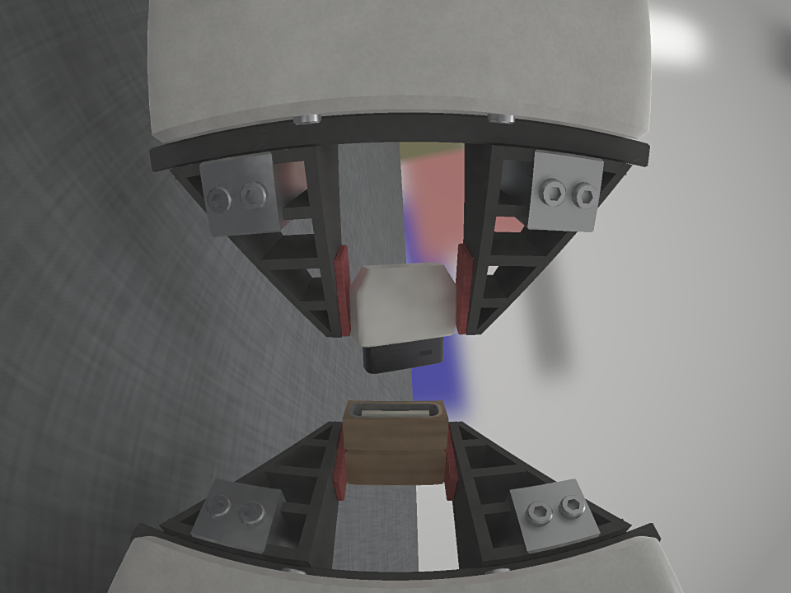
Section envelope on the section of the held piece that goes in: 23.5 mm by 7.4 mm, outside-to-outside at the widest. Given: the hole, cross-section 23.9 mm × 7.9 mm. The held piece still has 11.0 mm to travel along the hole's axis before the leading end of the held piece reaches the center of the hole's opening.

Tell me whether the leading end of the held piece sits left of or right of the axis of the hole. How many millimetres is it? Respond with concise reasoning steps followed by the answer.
Leading end at [404, 364], hole at [395, 410]
Gap along the axis ≈ 11.0 mm
Pushed straight in, it lands at [403, 398]
Its miss has a component of 8.4 px right
Scale that way ≈ 3.47 px/mm
Offset = 8.4 / 3.47 = 2.4 mm
Answer: Right, 2.4 mm
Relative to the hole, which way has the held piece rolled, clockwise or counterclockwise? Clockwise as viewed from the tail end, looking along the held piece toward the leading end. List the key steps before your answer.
Across its leading end, its midline runs from [365, 370] to [440, 358]
Matched to the hole, that would run from [363, 364] to [444, 363]
So it's rolled about 20° counterclockwise
Answer: Counterclockwise
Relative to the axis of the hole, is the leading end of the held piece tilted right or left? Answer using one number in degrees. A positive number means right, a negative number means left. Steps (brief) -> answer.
Leading end at [404, 364]
20 mm back along its center line: [403, 296]
If it were straight, that would be at [404, 295]
The difference has a component of 1.1 px left
At about 3.63 px/mm, that's 1.1 / 3.63 = 0.3 mm
Its tail end leans asin(0.3 / 20) = 1° that way, so its leading end points right
Answer: +1
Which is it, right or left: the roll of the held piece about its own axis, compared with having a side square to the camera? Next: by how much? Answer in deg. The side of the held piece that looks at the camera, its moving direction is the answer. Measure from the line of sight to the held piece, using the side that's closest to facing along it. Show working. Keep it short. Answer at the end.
Across its leading end, its midline runs from [365, 370] to [440, 358]
Square to the camera, that would run from [363, 364] to [444, 363]
So it's rolled about 21° right
Answer: Right, 21°
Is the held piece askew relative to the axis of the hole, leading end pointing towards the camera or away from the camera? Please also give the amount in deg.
Away, 4°
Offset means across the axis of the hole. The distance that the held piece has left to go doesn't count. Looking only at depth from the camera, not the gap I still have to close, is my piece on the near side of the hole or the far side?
It's on the far side.
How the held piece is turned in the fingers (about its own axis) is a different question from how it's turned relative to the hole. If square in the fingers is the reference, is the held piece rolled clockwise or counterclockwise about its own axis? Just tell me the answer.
Counterclockwise
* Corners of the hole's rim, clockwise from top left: [354, 403], [436, 403], [440, 415], [350, 415]
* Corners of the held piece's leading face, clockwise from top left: [361, 365], [434, 354], [446, 362], [368, 375]
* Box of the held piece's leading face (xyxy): [361, 354, 446, 375]
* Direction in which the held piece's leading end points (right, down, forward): [0.02, 0.98, 0.20]
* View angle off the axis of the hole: 63°
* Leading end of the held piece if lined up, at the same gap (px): [395, 373]
